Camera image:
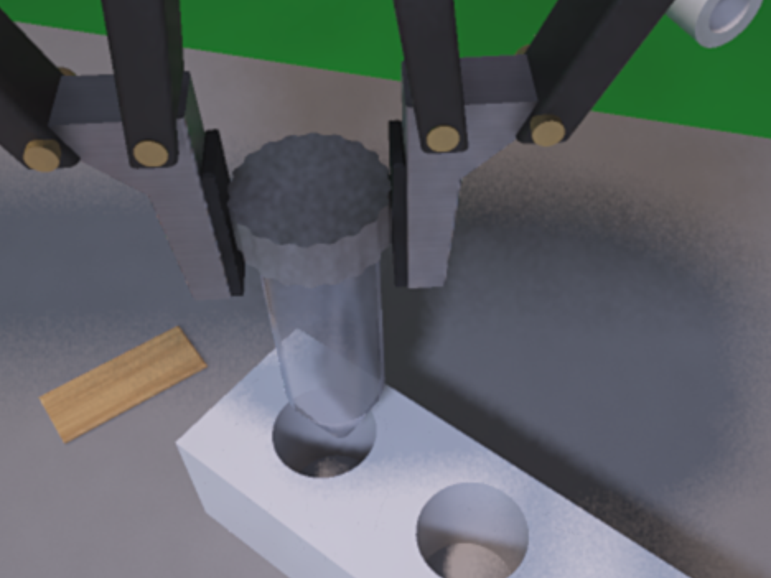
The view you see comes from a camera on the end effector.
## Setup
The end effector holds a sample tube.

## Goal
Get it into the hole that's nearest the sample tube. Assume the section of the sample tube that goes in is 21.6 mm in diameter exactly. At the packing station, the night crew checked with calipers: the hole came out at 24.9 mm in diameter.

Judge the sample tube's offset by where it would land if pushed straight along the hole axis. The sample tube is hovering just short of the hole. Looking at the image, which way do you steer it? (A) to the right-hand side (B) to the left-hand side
B

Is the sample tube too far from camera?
No

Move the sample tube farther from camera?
Yes
